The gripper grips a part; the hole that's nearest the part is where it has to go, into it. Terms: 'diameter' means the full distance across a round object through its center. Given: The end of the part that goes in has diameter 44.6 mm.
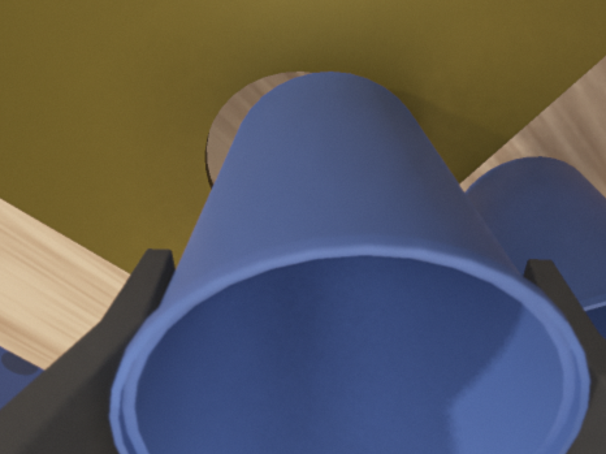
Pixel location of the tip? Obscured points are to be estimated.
(329, 170)
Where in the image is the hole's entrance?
(302, 170)
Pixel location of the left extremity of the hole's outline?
(205, 165)
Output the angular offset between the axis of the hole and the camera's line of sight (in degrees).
27
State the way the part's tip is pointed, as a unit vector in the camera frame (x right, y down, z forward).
[-0.05, -0.65, 0.76]
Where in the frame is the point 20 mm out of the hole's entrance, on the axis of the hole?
(299, 213)
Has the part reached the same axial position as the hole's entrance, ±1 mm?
No
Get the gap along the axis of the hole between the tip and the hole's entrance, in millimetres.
6.1
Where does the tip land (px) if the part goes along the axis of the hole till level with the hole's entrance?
(329, 158)
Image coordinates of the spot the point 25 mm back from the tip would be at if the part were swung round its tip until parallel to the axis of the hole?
(328, 229)
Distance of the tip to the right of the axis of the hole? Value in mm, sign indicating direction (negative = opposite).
6.3
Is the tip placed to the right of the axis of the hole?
Yes
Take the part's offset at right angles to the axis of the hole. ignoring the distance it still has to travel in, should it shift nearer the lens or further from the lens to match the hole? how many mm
further from the lens, 3.5 mm
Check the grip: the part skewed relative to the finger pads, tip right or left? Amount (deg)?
4° left
